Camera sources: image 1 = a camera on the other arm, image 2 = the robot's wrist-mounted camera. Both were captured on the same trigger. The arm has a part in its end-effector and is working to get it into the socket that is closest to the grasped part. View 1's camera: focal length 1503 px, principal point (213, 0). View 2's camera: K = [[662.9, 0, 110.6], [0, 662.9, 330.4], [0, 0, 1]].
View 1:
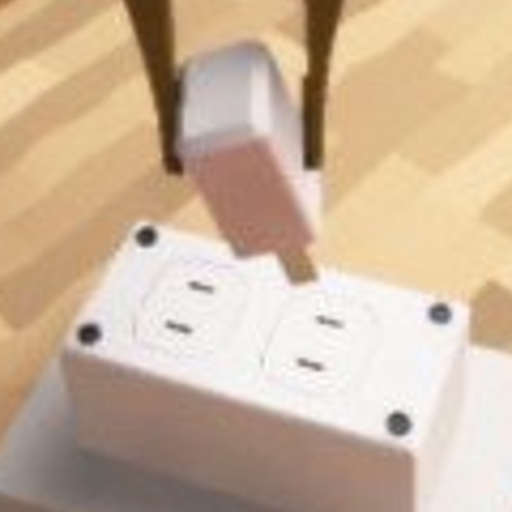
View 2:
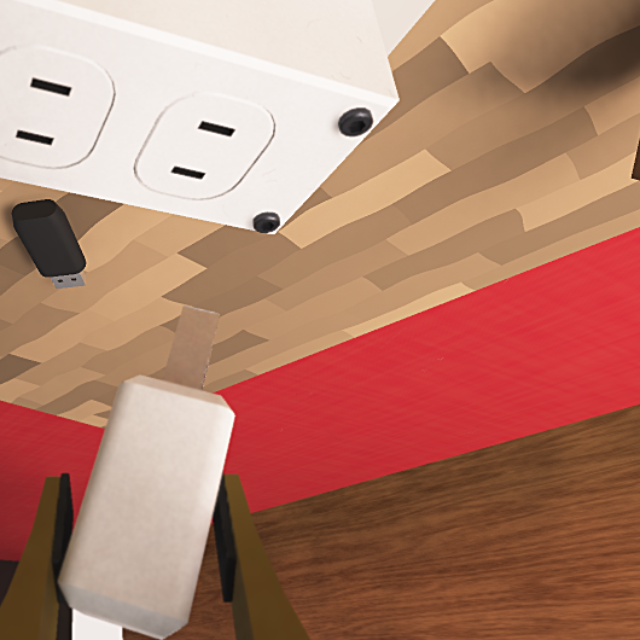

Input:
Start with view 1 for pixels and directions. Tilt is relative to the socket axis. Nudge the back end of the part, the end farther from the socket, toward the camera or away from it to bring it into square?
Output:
Away from it
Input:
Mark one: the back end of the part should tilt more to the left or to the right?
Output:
right
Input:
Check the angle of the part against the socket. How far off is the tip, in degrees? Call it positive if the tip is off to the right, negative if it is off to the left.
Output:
+17°
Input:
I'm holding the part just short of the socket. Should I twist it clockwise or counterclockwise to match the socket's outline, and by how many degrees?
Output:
Clockwise, 21 degrees.
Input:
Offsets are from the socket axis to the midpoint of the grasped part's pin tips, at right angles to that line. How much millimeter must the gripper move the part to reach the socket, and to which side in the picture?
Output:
2 mm to the right
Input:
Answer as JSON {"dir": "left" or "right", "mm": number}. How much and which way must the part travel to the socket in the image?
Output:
{"dir": "right", "mm": 2}
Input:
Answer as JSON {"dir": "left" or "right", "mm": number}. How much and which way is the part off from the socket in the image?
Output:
{"dir": "left", "mm": 2}
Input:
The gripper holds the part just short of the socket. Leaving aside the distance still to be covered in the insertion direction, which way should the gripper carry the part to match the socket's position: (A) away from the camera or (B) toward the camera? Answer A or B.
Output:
A
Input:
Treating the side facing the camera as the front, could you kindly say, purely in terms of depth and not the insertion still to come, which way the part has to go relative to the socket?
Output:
Toward the back
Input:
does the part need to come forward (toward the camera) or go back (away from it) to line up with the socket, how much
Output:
back, 7 mm
